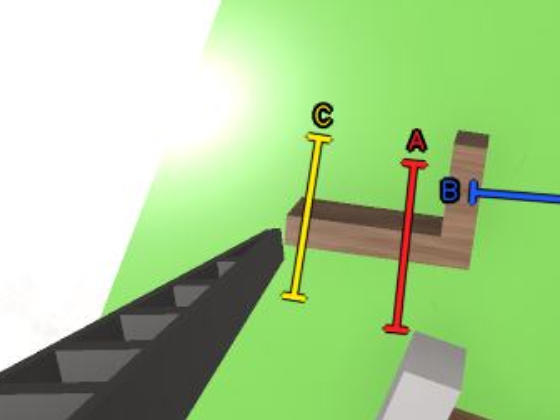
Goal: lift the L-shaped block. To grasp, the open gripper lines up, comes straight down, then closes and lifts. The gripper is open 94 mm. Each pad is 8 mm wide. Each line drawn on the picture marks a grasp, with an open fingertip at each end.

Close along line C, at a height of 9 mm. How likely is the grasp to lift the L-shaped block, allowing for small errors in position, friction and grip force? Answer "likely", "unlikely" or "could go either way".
likely
